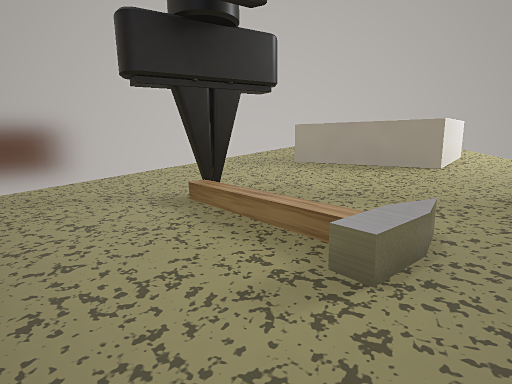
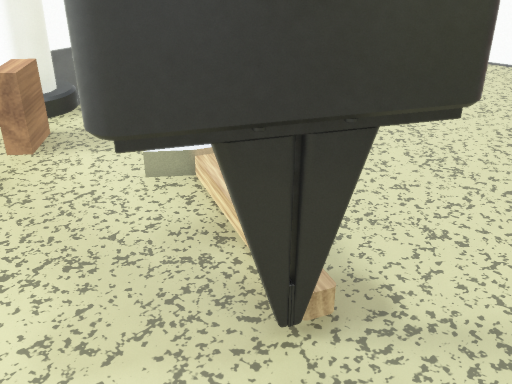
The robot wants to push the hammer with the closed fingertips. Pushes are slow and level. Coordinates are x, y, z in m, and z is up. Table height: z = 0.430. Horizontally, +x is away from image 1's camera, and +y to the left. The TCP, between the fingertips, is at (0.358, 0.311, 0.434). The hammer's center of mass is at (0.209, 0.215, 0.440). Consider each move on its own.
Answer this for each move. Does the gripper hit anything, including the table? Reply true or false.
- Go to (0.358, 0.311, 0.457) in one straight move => false
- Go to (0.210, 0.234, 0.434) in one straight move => true
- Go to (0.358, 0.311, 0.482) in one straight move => false
